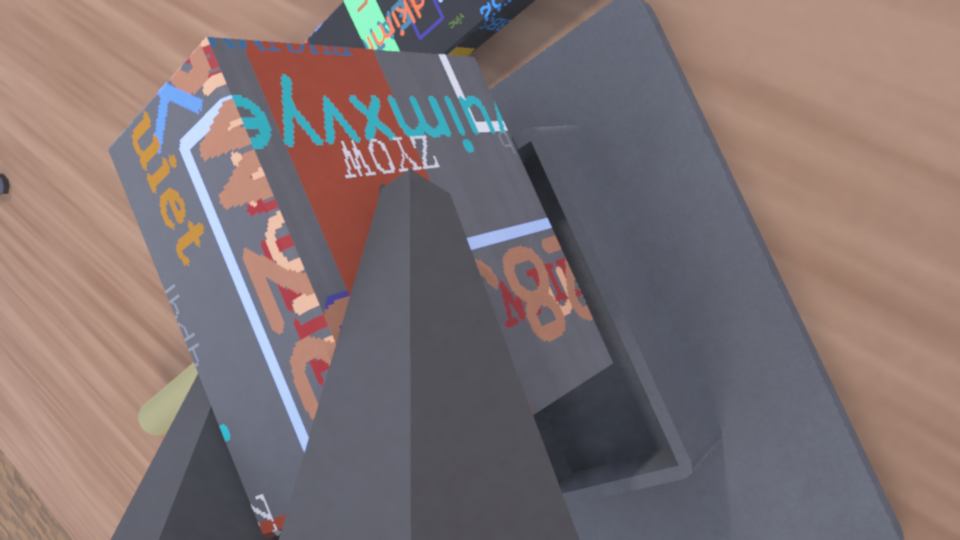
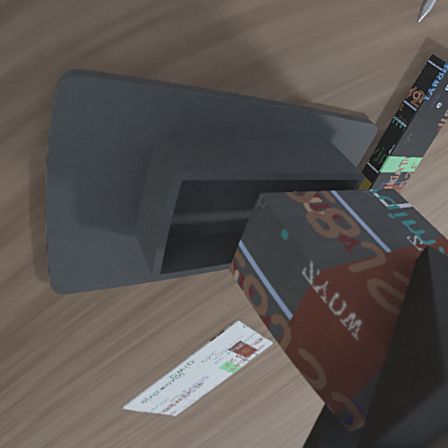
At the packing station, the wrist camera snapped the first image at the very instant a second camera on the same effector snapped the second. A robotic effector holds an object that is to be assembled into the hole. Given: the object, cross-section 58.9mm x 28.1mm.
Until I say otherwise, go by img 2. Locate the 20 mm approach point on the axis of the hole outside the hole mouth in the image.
x=305, y=273
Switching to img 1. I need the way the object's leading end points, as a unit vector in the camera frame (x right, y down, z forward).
[0.58, -0.18, 0.80]
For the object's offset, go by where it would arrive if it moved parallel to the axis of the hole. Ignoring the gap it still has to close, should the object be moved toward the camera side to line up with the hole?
Yes
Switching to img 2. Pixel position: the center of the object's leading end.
x=318, y=222
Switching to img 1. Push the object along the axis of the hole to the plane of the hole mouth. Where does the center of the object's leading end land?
x=495, y=236
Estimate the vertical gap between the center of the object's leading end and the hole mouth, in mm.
2.5
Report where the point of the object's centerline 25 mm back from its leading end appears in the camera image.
x=398, y=261
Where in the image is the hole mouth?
x=536, y=328
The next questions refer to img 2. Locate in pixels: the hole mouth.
x=267, y=222
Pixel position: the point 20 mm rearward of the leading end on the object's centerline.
x=356, y=267
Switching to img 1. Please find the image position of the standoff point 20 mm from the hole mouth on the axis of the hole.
x=473, y=358
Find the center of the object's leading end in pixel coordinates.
x=487, y=238
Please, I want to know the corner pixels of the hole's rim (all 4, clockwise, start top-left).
x=416, y=213, x=531, y=140, x=679, y=465, x=541, y=498
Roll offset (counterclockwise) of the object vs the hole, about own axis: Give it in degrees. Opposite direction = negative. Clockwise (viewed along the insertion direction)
0.0
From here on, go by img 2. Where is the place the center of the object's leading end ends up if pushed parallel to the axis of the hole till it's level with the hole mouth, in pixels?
x=314, y=217
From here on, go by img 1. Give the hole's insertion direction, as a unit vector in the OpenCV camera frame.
[0.58, -0.18, 0.79]
